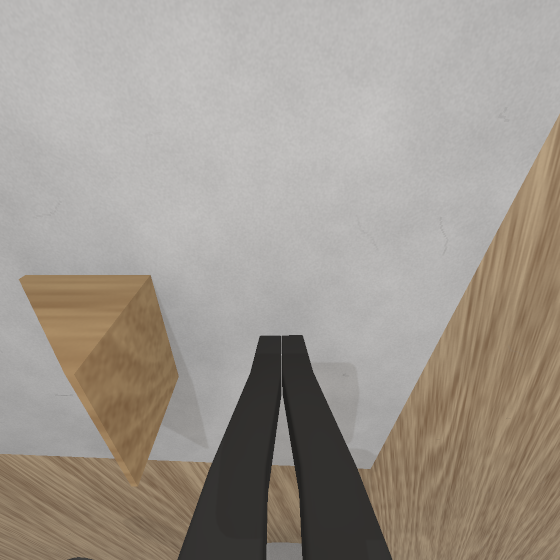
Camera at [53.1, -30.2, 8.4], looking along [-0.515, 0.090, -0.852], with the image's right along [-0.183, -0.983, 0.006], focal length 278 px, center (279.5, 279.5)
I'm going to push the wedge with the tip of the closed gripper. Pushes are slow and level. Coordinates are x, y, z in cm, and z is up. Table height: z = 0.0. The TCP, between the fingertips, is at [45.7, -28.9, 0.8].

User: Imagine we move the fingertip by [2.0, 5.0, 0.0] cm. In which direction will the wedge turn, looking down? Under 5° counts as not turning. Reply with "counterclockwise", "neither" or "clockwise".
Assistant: counterclockwise

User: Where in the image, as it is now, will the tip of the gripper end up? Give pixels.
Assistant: [130, 325]

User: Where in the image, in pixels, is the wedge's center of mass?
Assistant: [108, 360]
